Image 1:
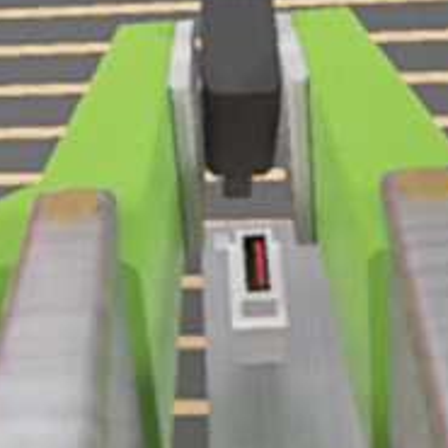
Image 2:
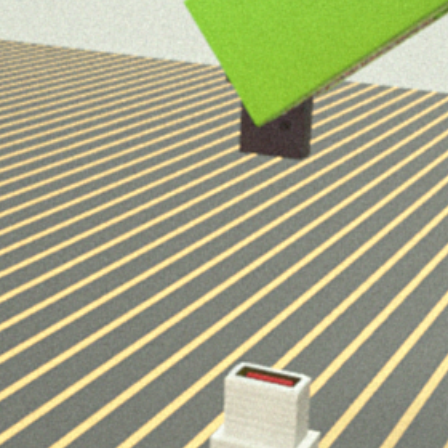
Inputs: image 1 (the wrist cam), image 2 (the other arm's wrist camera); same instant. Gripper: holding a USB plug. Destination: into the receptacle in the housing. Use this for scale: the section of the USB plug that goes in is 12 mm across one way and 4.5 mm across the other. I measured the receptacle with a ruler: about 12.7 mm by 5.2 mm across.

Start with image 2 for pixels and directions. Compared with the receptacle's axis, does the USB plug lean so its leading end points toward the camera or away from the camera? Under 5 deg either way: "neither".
neither
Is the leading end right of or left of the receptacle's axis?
left
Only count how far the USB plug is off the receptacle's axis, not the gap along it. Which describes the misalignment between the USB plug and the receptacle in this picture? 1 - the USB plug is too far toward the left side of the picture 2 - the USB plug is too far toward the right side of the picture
1
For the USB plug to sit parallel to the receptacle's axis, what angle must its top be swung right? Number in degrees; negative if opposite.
-1
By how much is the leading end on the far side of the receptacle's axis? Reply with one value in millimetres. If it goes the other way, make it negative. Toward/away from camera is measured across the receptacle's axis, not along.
-3.0
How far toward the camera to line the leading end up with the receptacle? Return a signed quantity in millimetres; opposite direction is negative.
-3.0
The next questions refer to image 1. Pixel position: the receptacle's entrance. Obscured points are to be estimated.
[256, 262]
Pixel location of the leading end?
[235, 166]
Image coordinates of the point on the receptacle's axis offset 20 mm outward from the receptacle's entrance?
[255, 224]
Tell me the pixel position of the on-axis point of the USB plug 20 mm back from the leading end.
[237, 101]
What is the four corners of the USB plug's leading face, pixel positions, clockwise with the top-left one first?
[219, 135], [246, 134], [251, 198], [223, 199]
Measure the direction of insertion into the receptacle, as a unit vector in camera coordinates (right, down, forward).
[0.11, 0.57, 0.81]
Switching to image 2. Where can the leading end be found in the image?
[274, 154]
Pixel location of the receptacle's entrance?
[268, 376]
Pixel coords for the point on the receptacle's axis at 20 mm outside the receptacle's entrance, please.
[272, 281]
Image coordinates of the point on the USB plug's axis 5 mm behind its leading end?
[275, 126]
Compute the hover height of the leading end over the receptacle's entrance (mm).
45.0
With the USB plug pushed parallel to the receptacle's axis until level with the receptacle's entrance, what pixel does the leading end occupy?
[263, 383]
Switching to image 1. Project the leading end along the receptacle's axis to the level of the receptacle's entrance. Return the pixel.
[241, 264]
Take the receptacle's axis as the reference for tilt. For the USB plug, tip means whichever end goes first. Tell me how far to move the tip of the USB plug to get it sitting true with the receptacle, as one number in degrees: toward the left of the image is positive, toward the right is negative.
-3°
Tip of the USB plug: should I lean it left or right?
Right.
